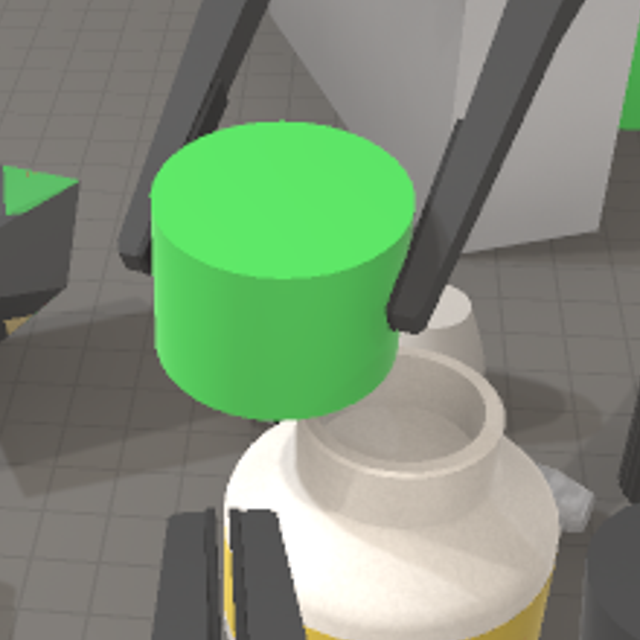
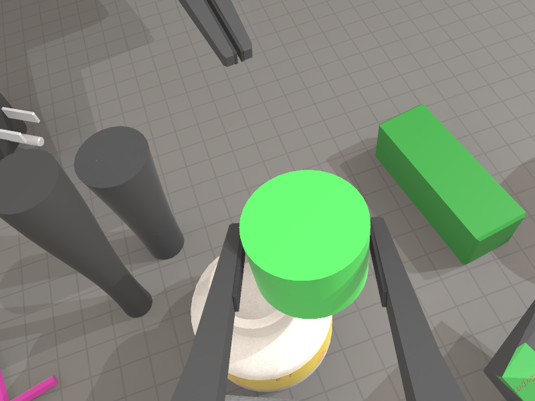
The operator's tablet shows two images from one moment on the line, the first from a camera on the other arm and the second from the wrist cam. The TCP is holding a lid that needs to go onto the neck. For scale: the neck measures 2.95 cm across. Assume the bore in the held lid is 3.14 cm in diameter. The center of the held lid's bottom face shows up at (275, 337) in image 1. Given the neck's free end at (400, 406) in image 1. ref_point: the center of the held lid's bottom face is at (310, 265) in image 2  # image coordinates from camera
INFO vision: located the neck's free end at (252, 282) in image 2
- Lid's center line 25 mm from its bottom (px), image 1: (281, 195)
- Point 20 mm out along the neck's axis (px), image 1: (412, 292)
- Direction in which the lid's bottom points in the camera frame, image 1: [0.05, 0.70, 0.72]
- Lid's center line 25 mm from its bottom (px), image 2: (303, 221)
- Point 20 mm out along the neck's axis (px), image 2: (243, 256)
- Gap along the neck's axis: 7.9 mm
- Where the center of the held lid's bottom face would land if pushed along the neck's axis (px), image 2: (311, 275)
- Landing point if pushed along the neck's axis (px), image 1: (274, 380)
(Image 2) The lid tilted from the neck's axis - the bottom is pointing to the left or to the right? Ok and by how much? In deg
Right, 1.2°
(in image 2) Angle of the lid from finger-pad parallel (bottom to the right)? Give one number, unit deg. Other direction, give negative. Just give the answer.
3.0
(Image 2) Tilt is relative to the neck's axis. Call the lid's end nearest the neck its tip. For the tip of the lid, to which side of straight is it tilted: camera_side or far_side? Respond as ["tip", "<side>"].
["tip", "camera_side"]
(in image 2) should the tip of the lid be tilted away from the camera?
yes
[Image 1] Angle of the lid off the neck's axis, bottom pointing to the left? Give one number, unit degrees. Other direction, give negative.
0.6
